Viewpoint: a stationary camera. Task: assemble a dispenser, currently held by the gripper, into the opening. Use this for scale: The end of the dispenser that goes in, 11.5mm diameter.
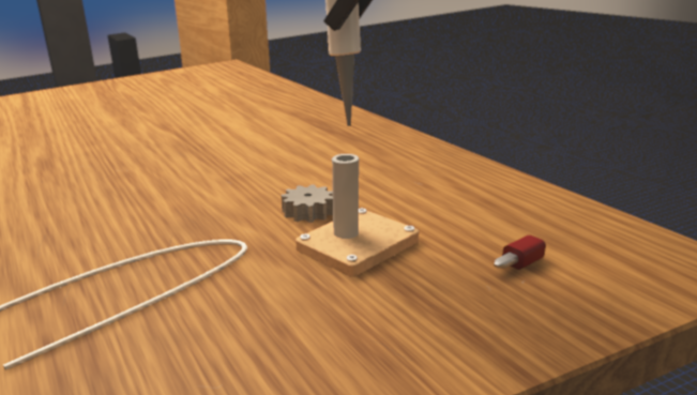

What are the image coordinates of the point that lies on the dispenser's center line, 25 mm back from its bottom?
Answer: (346, 84)

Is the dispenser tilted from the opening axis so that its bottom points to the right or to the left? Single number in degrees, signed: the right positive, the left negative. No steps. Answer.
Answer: 3

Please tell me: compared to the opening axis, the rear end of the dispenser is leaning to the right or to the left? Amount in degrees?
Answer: 3° left

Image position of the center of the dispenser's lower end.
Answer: (349, 126)

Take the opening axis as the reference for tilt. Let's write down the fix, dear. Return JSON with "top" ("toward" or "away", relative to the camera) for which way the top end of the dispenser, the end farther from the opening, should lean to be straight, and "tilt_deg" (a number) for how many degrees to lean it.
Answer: {"top": "toward", "tilt_deg": 7}

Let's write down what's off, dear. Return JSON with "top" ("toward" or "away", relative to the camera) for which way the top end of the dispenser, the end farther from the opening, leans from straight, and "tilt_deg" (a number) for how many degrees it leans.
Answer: {"top": "away", "tilt_deg": 7}

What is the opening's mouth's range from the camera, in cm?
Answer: 39.6 cm

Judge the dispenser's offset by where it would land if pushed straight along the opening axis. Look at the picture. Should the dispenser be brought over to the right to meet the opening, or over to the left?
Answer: left

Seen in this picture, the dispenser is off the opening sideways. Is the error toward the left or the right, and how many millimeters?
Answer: Toward the right, 2.4 mm

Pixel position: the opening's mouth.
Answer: (345, 158)

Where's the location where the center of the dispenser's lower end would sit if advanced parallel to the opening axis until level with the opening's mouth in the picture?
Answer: (349, 158)
